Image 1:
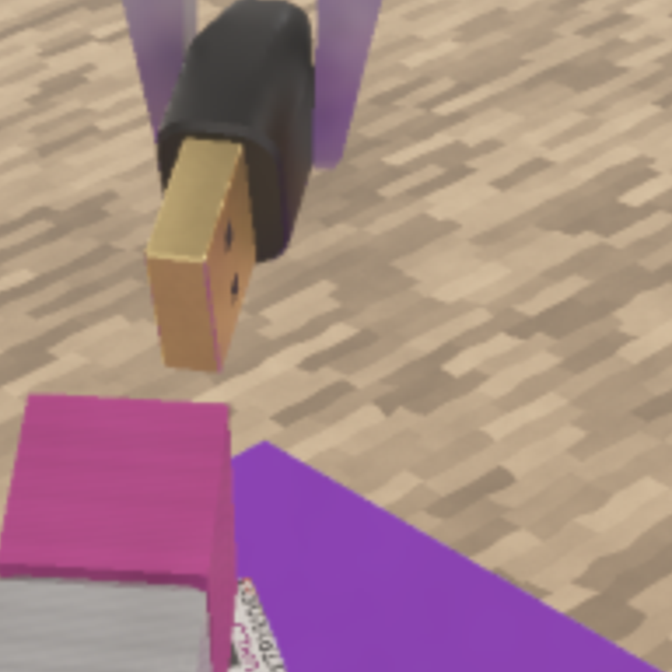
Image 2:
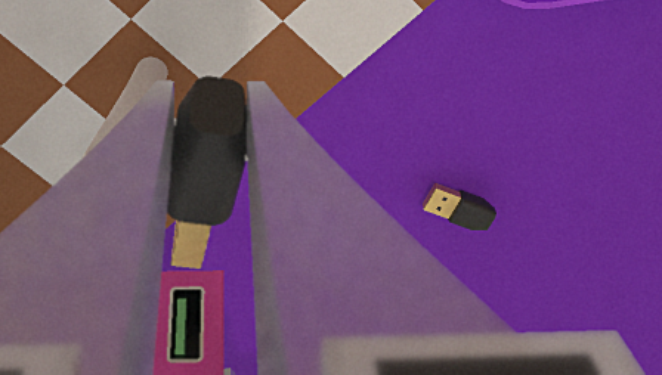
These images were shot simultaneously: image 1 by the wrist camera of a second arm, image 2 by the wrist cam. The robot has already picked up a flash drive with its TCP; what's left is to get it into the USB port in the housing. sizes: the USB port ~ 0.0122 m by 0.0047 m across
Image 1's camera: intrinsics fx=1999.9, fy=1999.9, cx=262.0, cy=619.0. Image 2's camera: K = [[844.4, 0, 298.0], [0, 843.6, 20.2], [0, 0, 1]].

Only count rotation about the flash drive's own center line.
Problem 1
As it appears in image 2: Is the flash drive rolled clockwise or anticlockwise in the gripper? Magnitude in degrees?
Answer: 3° clockwise

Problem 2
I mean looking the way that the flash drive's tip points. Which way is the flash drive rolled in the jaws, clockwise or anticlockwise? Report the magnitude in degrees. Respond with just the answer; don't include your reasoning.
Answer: 3° clockwise

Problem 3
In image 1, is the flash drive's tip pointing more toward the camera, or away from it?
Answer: toward

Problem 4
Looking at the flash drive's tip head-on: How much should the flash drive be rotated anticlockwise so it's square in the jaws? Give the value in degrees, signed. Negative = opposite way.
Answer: -3

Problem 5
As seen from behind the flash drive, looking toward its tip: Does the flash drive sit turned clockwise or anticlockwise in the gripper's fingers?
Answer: clockwise
